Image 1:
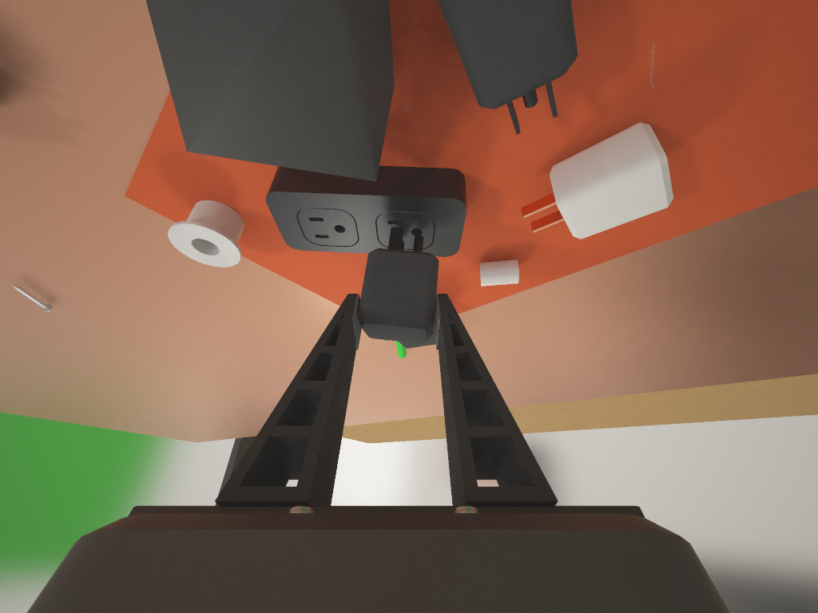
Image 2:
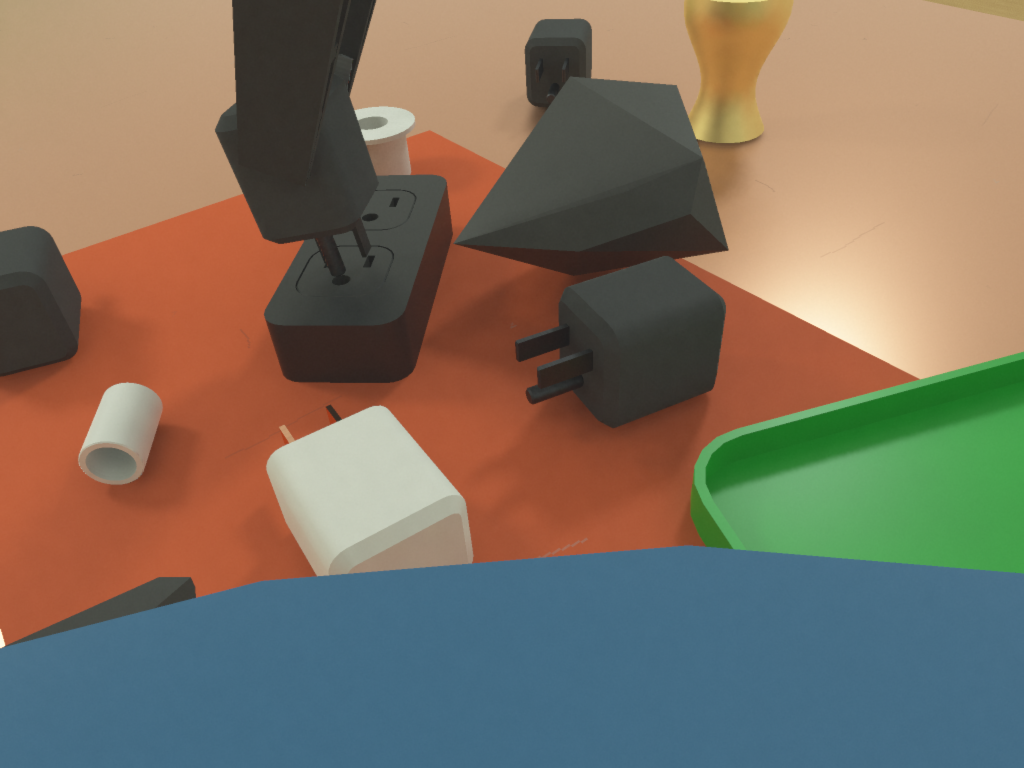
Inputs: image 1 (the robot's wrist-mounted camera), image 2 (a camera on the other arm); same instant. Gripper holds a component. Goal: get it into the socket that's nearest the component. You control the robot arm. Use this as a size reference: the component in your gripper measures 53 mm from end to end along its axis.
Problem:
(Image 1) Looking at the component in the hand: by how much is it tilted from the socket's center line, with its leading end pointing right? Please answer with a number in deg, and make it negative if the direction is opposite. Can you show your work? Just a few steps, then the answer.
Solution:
Leading end at [407, 235]
50 mm back along its center line: [396, 327]
If it were straight, that would be at [401, 321]
The difference has a component of 4.4 px left
At about 2.21 px/mm, that's 4.4 / 2.21 = 2.0 mm
Its tail end leans asin(2.0 / 50) = 2° that way, so its leading end points right
=> 2
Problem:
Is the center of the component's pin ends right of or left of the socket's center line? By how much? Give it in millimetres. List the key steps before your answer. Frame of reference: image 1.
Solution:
Leading end at [407, 235], socket at [405, 231]
Gap along the axis ≈ 3.1 mm
Pushed straight in, it lands at [408, 231]
Its miss has a component of 2.9 px right
Scale that way ≈ 1.92 px/mm
Offset = 2.9 / 1.92 = 1.5 mm
=> right, 1.5 mm
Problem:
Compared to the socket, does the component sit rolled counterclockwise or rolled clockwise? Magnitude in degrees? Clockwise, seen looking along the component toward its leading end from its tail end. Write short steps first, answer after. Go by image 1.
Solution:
Across its leading end, its midline runs from [392, 234] to [423, 237]
Matched to the socket, that would run from [392, 234] to [423, 237]
So it's rolled about 0°
=> 0°
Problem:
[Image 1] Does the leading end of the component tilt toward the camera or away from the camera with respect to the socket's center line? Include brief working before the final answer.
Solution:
If it were straight, the component would be seen about 48° from end-on
It's seen about 57° from end-on
Its tail end leans 57 - 48 = 9° away from the camera, so its leading end points toward the camera
=> toward
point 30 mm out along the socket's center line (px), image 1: [401, 278]
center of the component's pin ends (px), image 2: [344, 264]
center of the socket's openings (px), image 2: [345, 270]
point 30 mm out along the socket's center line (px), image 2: [325, 181]
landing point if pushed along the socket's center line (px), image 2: [346, 272]
